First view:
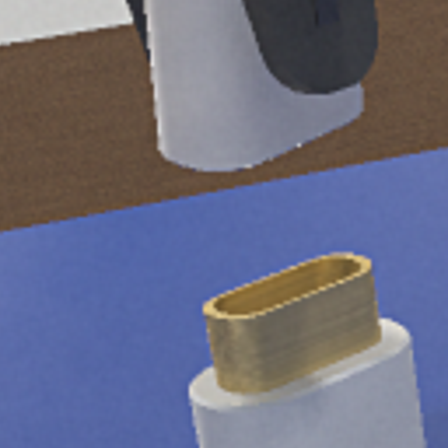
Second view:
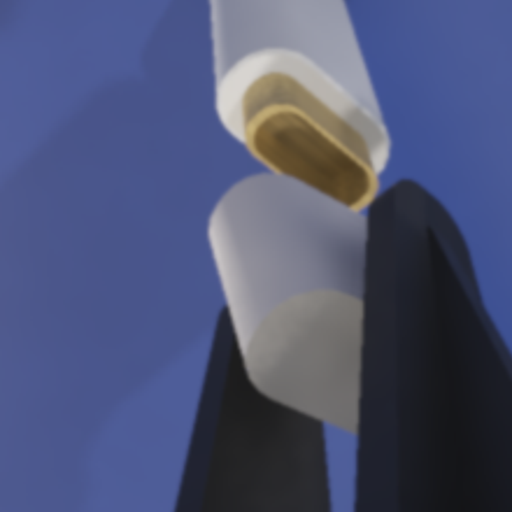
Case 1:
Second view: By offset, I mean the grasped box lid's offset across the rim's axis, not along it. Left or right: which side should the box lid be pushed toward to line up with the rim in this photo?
right
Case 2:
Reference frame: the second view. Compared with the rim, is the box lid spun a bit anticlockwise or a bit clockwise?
anticlockwise
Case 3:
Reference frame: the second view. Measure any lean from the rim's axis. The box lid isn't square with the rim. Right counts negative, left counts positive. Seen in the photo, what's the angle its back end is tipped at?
-7.5°
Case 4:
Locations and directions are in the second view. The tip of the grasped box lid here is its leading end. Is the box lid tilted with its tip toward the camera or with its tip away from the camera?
It's tilted 5.3° with its tip away from the camera.
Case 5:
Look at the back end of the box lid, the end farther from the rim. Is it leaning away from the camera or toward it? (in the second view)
Toward it
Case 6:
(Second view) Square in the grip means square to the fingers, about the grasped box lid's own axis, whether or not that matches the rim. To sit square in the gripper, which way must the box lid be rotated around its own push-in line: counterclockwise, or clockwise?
It must be rotated clockwise, by 9.1 degrees.
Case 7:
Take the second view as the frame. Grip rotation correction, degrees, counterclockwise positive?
-9.1°
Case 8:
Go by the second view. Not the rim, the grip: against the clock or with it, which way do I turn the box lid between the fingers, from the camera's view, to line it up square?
with
